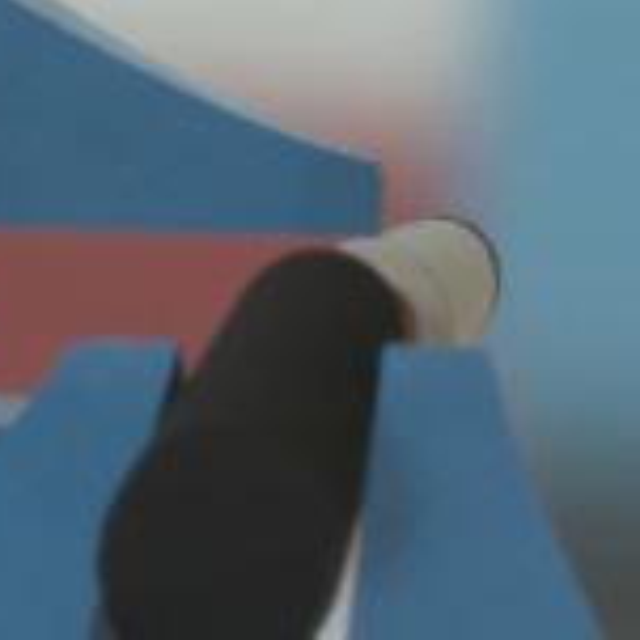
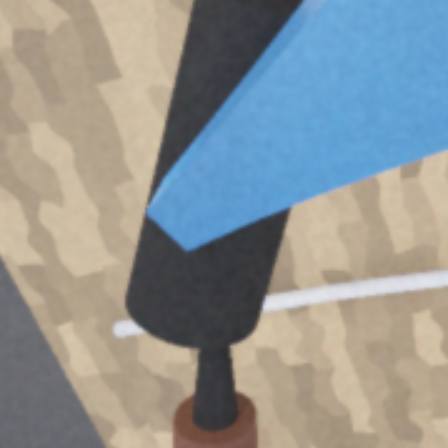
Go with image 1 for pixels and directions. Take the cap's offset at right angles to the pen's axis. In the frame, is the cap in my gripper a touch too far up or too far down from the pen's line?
up
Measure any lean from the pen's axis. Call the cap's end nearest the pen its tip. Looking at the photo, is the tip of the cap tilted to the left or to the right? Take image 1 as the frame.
To the left.
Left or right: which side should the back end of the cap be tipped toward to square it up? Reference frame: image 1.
Left
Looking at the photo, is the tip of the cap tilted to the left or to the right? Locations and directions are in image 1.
To the left.
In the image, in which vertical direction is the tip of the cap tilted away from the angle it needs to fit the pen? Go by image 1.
Up
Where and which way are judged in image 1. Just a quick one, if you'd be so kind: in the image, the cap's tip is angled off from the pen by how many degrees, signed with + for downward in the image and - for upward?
-13°
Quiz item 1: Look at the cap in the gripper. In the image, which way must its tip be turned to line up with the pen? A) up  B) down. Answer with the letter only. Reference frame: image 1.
B
